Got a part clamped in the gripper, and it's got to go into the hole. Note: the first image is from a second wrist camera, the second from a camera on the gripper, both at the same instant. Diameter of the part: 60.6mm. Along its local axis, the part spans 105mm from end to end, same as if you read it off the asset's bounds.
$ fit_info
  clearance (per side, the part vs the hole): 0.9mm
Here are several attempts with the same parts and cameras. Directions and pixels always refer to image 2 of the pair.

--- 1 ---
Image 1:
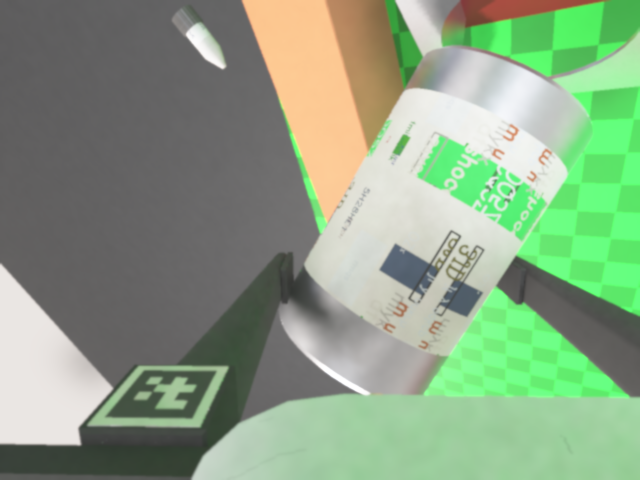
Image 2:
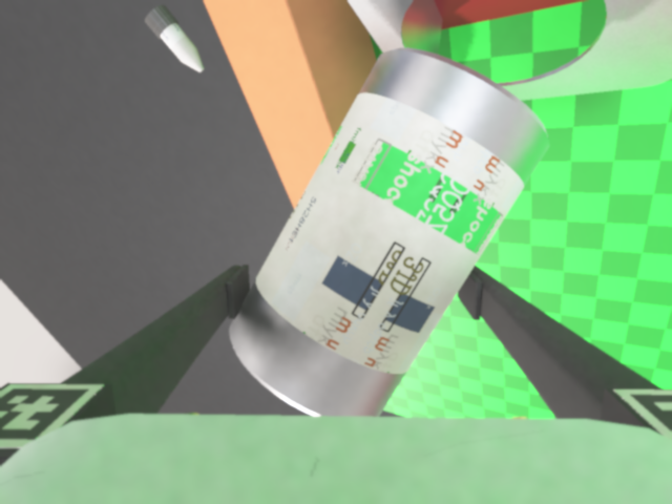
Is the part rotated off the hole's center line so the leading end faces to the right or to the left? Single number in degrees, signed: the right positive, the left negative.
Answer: 25
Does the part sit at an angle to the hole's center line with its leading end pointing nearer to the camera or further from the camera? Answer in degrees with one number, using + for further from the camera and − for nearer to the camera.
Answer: -10
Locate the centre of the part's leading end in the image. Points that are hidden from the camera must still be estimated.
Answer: (463, 100)

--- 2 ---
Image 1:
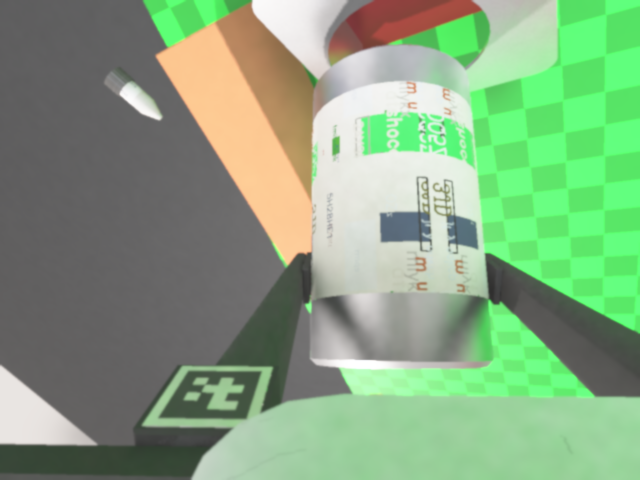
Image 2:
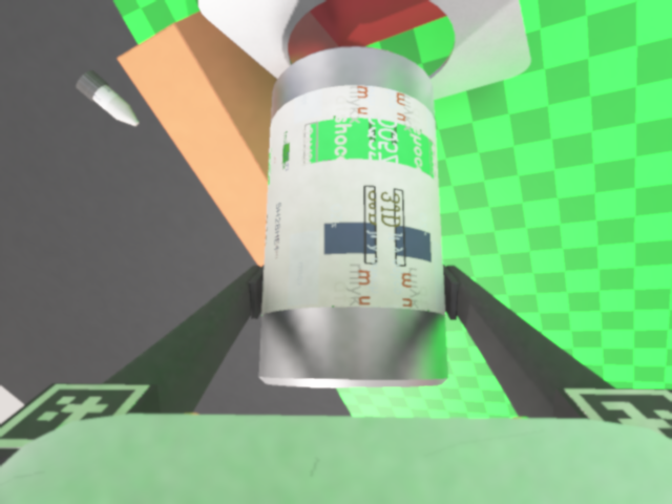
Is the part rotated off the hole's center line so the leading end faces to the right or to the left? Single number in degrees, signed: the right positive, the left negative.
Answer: 1
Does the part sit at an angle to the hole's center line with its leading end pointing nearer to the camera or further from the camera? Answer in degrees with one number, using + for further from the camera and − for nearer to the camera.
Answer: 2
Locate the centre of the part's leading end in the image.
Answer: (352, 97)
